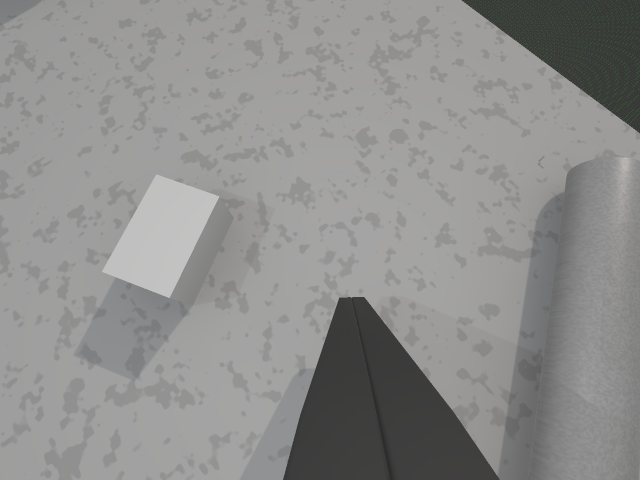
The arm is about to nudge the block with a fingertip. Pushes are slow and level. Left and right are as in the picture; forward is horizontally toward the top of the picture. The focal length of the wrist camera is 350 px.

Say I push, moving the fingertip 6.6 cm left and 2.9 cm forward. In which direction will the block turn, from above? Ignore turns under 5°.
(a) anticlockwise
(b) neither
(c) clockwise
a

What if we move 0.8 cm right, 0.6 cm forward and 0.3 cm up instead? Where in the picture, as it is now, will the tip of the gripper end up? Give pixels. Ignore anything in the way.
[375, 283]

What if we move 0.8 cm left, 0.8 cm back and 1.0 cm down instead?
[325, 330]

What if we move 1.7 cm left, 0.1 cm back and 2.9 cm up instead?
[290, 293]
